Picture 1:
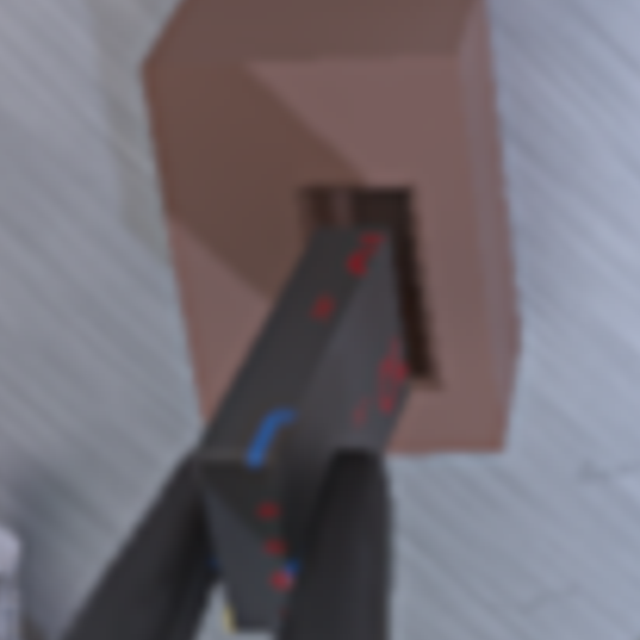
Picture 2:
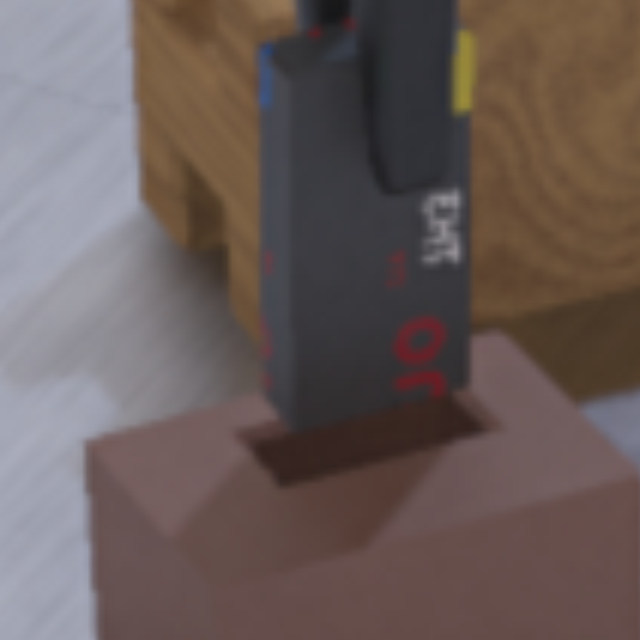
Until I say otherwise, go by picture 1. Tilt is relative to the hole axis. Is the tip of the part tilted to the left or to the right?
The tip is tilted to the right.
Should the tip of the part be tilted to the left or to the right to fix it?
The tip should be tilted to the left.
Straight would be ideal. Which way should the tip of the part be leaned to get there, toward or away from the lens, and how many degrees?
Away from the lens, 2°
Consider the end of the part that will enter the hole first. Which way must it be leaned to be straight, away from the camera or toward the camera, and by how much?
Away from the camera, 2°
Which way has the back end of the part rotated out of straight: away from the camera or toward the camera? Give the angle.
Away from the camera, 2°
